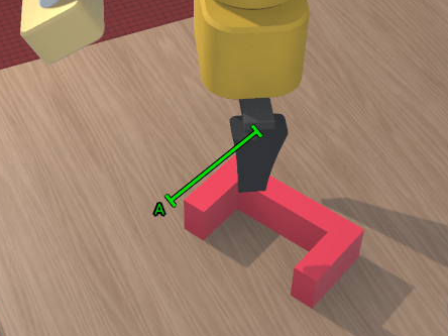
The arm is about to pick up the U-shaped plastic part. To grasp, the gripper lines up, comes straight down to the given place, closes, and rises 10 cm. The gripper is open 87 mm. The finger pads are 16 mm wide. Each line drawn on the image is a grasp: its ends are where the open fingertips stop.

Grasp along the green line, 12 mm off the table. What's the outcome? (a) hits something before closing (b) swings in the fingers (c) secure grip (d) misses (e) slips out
d
